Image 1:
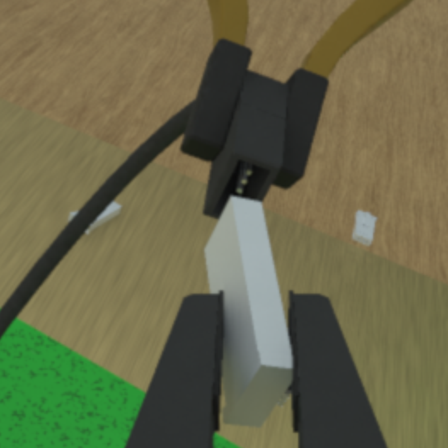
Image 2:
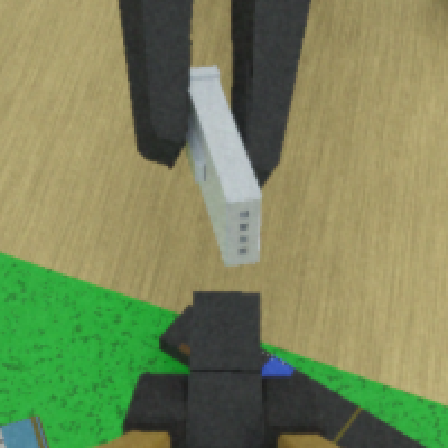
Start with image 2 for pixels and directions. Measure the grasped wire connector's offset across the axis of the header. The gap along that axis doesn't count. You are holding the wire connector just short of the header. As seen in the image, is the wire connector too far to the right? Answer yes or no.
Yes
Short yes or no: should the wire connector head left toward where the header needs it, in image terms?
Yes
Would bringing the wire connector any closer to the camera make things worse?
Yes
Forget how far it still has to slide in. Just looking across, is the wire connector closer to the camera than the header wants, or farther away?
closer
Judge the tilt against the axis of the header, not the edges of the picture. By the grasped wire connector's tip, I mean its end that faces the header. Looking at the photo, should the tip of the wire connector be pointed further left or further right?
It should be pointed further left.
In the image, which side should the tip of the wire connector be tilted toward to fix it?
Left
